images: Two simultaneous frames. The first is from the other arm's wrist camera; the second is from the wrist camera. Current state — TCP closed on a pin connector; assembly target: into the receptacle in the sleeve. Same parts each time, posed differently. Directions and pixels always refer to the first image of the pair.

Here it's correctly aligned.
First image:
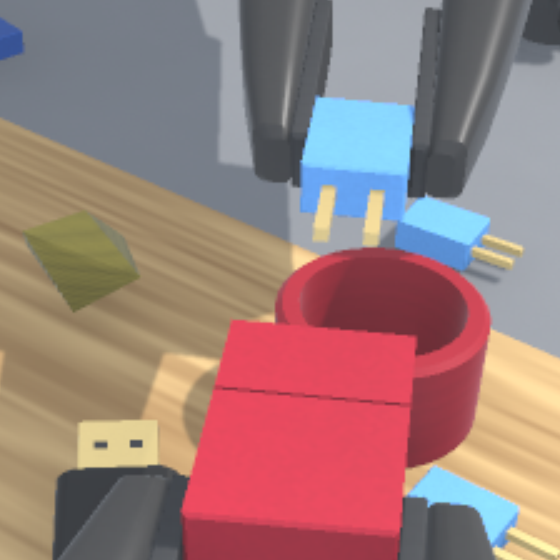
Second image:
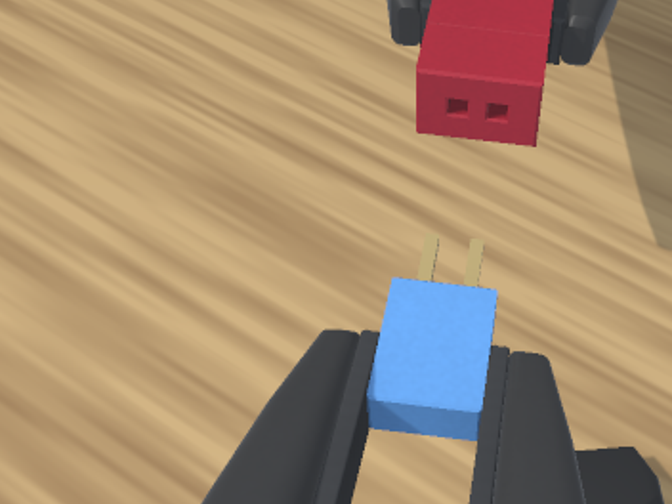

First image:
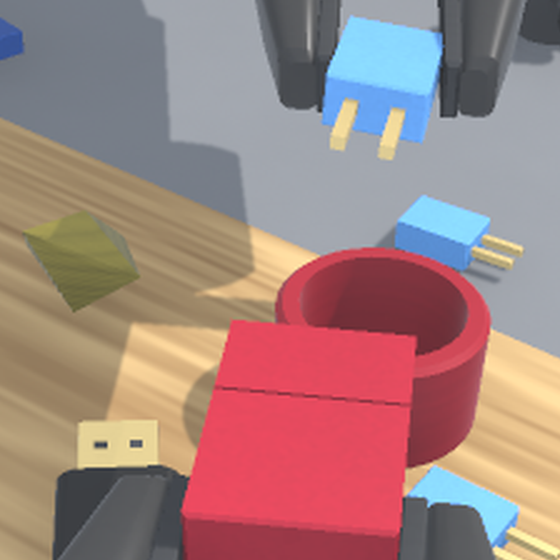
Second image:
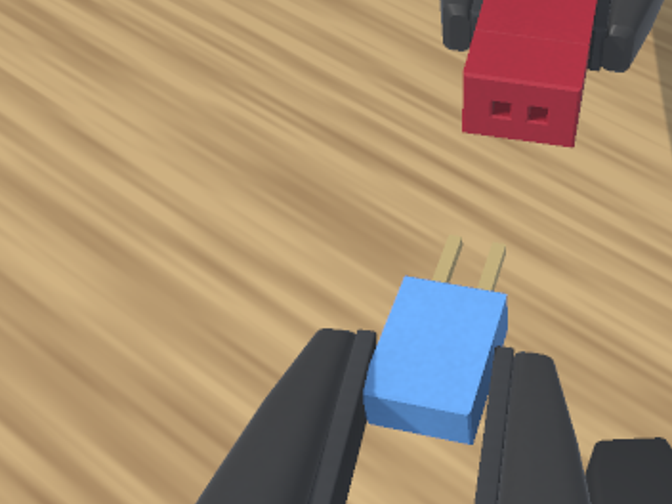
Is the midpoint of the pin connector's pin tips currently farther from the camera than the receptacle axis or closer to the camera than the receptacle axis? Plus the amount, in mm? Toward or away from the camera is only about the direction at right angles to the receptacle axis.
6 mm closer

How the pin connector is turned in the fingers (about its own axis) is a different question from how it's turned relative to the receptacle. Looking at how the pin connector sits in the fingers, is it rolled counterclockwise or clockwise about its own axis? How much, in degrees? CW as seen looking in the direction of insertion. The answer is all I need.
5° counterclockwise

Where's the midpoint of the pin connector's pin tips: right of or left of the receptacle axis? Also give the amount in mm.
0 mm

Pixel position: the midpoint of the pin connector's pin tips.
(361, 147)

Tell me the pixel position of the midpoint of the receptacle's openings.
(322, 373)

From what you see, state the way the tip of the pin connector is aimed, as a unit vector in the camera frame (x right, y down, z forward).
[-0.13, 0.64, -0.75]

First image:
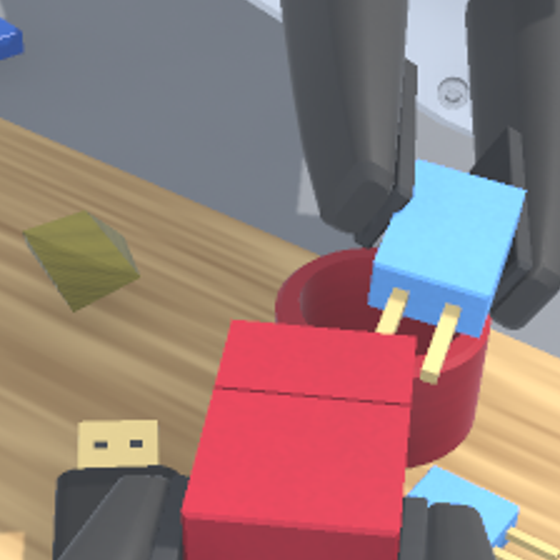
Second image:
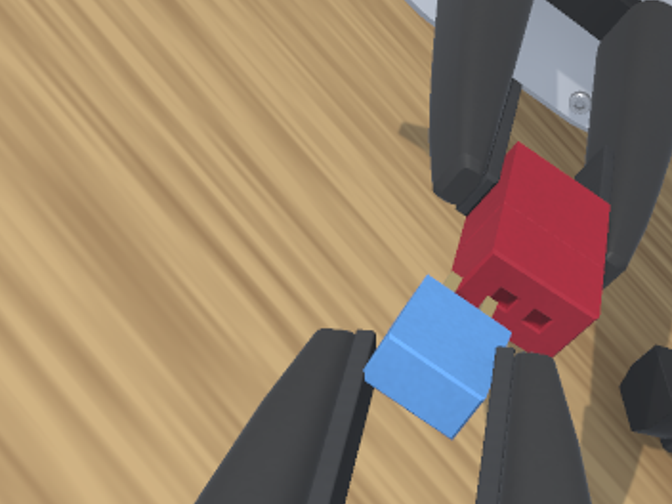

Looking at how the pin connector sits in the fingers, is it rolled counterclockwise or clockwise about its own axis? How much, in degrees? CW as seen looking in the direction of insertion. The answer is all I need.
28° clockwise

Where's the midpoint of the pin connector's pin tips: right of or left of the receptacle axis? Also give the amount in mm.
7 mm right

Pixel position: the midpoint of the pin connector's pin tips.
(401, 368)

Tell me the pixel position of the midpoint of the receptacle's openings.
(322, 373)

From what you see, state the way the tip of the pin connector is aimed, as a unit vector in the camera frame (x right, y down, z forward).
[-0.27, 0.76, -0.59]
